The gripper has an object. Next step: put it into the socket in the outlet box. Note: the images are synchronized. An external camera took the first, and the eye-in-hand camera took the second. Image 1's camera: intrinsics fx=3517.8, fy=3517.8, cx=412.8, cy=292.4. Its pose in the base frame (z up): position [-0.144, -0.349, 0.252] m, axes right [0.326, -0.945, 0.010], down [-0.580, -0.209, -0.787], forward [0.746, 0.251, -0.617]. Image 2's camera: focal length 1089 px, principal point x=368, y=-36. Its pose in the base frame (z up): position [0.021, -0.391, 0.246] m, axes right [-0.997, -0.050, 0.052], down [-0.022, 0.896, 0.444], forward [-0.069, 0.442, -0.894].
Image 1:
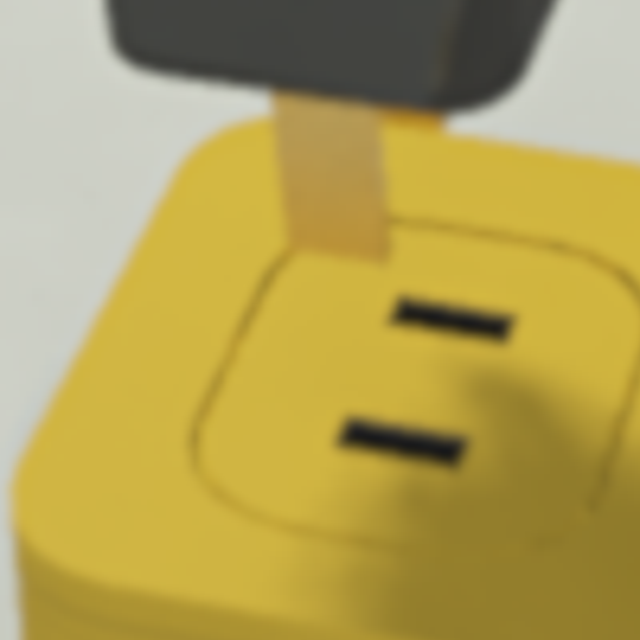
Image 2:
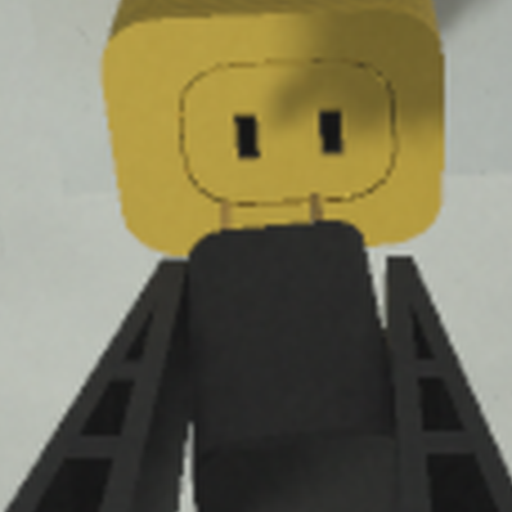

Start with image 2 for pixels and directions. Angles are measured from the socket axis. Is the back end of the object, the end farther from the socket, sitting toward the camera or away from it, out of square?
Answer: Away from it
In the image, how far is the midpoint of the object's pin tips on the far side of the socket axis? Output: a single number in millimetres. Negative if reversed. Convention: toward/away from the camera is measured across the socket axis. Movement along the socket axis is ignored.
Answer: 4.8
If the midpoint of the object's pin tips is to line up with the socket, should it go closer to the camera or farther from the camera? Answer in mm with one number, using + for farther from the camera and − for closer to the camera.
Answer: -4.8
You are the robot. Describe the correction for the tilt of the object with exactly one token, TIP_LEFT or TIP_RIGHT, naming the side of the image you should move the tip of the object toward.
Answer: TIP_RIGHT
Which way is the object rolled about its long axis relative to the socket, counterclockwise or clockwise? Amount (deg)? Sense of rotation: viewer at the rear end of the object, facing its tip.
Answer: clockwise, 1.9°
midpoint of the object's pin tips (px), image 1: x=371, y=187
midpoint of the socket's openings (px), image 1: x=427, y=379
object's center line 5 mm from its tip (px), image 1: x=364, y=126
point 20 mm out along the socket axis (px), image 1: x=431, y=123
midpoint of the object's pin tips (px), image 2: x=270, y=212
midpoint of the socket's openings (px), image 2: x=289, y=134
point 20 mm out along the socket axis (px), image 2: x=287, y=221
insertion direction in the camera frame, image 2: [-0.05, -0.44, 0.89]
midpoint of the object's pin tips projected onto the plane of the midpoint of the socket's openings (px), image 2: x=272, y=160
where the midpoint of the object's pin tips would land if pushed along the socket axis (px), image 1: x=370, y=340
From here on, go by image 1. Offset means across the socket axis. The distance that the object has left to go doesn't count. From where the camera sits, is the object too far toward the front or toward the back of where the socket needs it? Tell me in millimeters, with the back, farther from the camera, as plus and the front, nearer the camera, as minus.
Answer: +3.9 mm
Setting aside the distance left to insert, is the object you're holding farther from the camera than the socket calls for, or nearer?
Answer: Farther
